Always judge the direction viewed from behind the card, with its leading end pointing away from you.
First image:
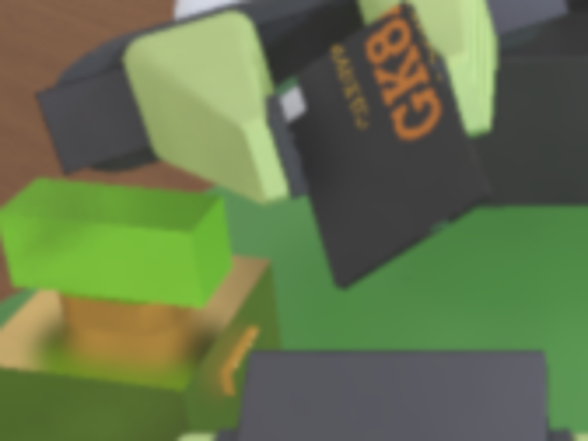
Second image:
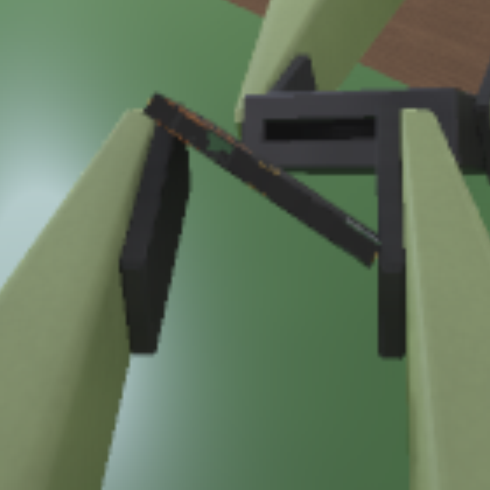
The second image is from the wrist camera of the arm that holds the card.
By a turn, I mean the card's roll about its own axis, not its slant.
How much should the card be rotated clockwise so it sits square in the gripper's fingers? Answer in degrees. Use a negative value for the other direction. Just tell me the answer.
-30
